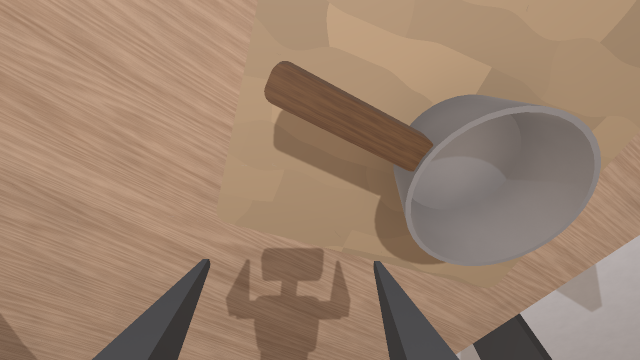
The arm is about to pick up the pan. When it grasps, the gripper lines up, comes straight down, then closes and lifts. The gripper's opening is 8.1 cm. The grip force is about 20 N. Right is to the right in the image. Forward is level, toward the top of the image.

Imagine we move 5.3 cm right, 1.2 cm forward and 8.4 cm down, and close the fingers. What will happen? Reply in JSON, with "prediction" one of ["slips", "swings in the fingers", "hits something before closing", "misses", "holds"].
{"prediction": "holds"}

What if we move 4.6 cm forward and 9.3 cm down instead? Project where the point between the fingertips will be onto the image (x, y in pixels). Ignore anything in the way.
(299, 117)

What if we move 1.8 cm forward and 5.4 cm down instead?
(297, 178)

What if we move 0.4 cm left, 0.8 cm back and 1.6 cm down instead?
(288, 252)

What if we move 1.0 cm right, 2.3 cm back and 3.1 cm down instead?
(313, 252)
